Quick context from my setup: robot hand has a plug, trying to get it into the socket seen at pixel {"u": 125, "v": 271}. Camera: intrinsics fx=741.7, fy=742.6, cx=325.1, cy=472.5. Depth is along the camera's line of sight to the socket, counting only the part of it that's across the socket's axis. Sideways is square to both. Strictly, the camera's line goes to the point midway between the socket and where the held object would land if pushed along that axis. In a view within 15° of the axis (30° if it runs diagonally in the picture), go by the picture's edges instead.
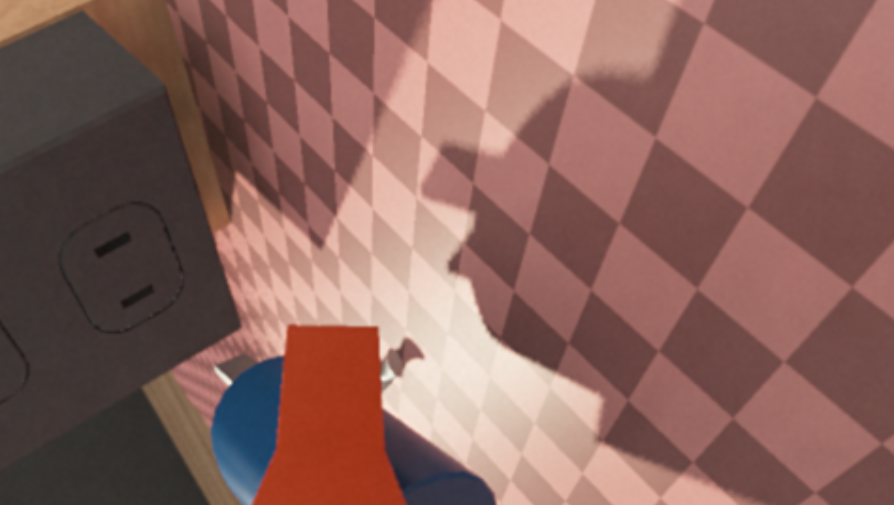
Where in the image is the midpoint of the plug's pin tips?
(238, 391)

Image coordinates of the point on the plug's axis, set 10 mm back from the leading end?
(261, 412)

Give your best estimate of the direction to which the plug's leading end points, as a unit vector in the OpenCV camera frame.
[-0.49, -0.46, 0.74]

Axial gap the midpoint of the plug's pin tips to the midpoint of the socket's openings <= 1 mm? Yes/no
no

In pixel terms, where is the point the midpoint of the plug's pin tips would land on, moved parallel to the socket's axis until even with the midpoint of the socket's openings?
(177, 316)

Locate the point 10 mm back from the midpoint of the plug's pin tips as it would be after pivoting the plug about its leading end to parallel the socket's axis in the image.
(266, 425)

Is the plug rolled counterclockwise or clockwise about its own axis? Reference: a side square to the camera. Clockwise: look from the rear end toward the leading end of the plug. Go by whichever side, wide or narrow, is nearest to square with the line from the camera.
clockwise

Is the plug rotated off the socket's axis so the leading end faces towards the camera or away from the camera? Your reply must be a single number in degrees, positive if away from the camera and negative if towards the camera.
19

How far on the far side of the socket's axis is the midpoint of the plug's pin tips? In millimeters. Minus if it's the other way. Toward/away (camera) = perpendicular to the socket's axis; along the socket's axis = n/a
17

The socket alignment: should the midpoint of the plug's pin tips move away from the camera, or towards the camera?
towards

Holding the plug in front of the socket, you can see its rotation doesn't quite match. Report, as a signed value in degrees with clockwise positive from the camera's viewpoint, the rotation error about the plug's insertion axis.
+9 degrees

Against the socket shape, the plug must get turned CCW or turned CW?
CCW
